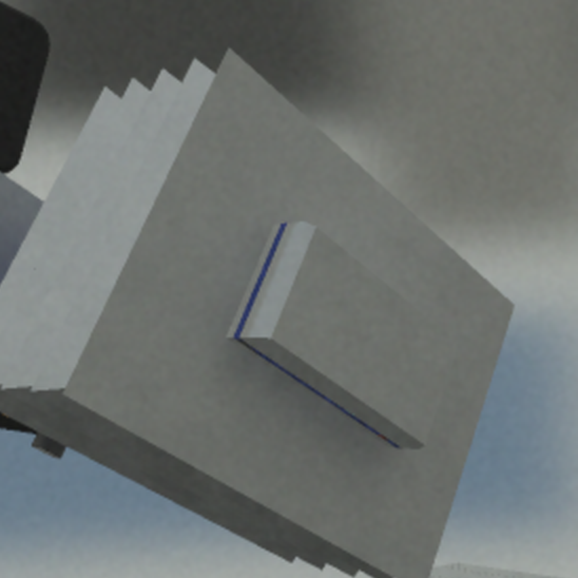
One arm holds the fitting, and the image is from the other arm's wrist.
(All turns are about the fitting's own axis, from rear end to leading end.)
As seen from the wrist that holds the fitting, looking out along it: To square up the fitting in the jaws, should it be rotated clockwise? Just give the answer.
Yes
